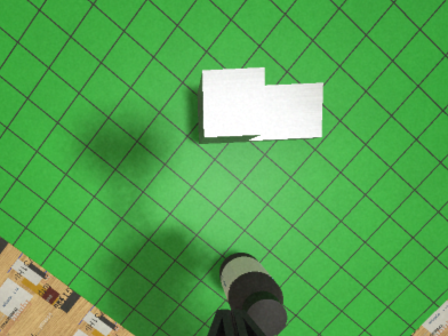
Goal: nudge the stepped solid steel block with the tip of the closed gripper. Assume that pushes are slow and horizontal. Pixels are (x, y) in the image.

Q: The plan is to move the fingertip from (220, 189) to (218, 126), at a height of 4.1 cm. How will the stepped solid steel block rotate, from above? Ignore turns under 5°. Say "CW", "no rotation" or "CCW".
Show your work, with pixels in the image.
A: In the image, it goes mostly up.
The center of mass is at (243, 112). Projected to the push's height, it's at (247, 108).
The push's line passes left of the center of mass.
Pushing up, left of the center of mass, turns it clockwise.
Answer: CW
